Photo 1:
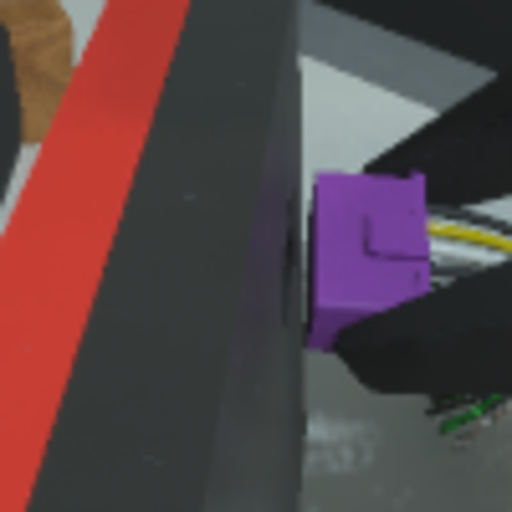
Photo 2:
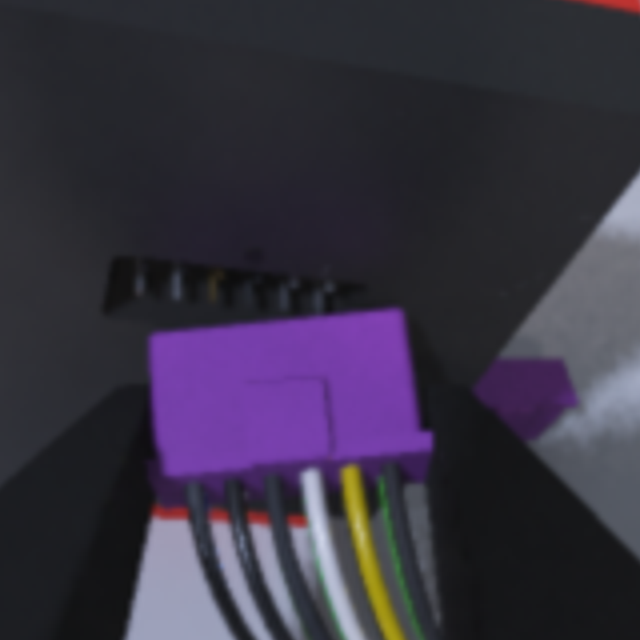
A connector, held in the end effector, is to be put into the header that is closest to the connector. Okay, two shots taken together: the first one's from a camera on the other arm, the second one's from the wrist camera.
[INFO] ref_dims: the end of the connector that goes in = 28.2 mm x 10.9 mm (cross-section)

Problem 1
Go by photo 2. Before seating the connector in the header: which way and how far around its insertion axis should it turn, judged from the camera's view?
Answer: clockwise 18°

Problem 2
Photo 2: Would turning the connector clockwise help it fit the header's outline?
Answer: Yes.

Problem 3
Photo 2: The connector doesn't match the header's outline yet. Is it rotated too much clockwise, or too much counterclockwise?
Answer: It's rotated too much counterclockwise.

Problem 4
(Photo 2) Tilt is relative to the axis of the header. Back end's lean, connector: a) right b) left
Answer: a

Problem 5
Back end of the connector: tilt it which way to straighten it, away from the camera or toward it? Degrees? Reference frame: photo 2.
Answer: Toward the camera, 9°

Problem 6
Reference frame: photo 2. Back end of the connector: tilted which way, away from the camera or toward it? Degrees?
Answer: Away from the camera, 9°

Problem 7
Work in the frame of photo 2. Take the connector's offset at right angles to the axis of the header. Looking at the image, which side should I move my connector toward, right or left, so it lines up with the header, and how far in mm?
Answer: Left, 4.5 mm

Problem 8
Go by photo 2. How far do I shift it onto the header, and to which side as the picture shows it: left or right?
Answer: 4.5 mm to the left

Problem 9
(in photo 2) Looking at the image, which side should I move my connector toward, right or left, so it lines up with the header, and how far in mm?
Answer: Left, 4.5 mm

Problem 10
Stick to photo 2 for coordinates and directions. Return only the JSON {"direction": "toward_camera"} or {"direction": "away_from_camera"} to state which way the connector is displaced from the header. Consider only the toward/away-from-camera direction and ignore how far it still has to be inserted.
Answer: {"direction": "away_from_camera"}
